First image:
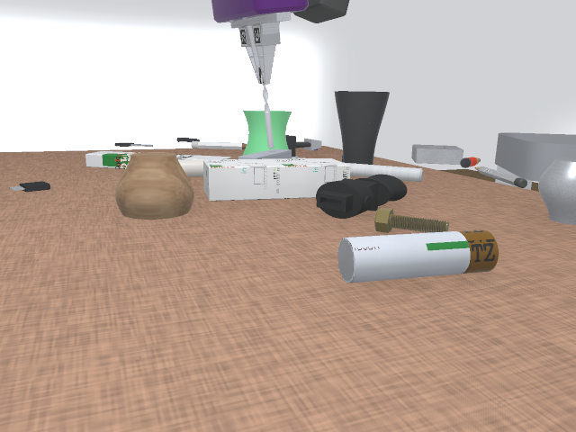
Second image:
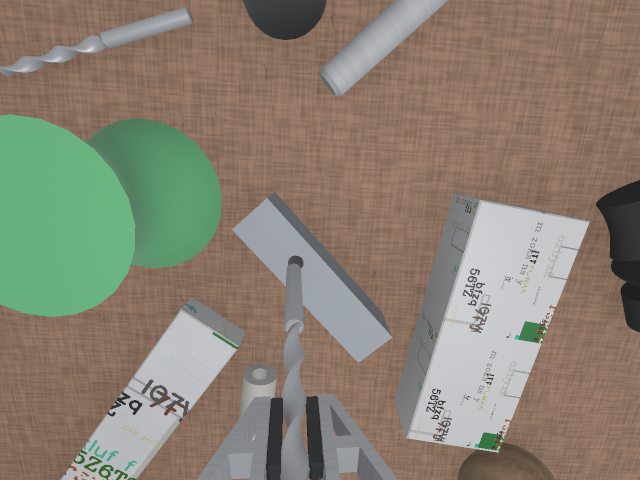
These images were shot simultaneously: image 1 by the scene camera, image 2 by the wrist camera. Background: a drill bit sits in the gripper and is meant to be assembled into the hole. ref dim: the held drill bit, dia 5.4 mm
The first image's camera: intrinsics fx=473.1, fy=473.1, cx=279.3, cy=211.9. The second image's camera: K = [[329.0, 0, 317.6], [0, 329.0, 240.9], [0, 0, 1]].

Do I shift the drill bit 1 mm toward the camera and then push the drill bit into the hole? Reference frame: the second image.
No. Swing the drill bit's tail end 6 degrees left and 8 degrees toward the camera, pivoting on its leading end. Then make that move, and push it straight in.
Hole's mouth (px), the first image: x=272, y=151
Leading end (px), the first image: x=271, y=148
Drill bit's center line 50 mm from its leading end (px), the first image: x=265, y=93
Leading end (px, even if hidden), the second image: x=293, y=269
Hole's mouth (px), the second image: x=295, y=263
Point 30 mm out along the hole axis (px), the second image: x=289, y=294
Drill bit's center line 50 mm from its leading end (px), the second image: x=294, y=371
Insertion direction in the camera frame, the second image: [0.00, -0.24, 0.97]
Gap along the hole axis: 3 mm
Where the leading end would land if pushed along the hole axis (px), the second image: x=294, y=266
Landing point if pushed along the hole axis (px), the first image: x=271, y=151
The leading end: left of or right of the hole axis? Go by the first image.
Left
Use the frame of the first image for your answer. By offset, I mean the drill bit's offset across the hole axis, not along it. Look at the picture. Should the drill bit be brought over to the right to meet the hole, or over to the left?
right
